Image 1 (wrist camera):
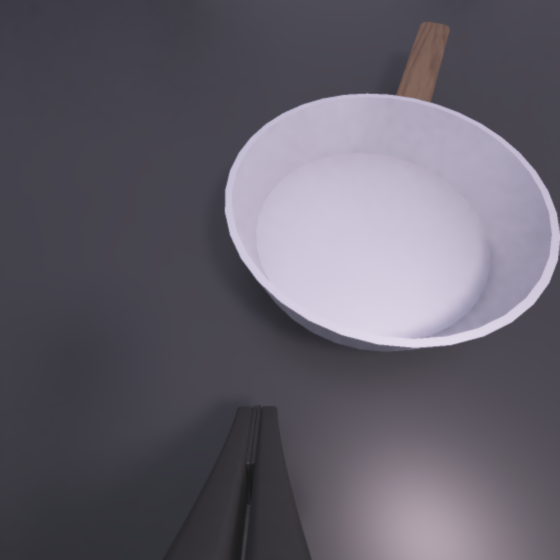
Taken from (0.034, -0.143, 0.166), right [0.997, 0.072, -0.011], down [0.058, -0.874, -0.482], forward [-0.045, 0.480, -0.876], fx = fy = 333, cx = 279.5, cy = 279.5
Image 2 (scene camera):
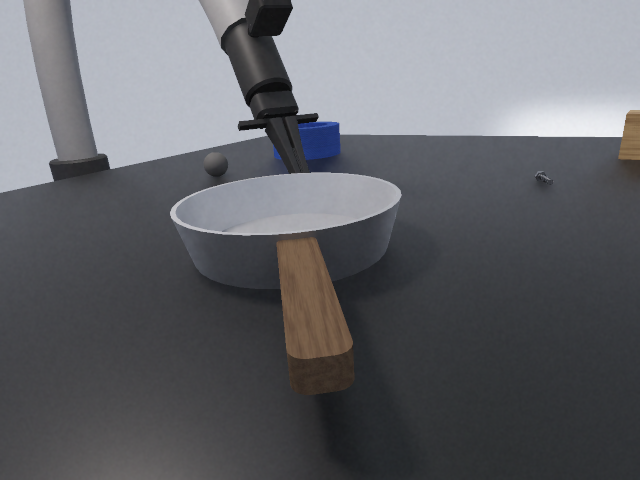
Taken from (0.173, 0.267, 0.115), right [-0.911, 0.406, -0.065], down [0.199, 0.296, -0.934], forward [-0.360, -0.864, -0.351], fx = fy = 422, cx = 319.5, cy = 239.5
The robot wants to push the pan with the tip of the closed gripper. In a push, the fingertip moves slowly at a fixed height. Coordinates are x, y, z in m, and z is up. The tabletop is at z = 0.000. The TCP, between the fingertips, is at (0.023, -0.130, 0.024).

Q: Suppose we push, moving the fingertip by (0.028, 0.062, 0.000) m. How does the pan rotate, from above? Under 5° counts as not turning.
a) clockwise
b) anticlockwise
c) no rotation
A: c

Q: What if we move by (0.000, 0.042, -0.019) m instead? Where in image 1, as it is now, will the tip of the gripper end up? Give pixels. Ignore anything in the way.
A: (269, 336)

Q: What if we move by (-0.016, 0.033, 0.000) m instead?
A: (229, 339)

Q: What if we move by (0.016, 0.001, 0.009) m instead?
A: (298, 418)
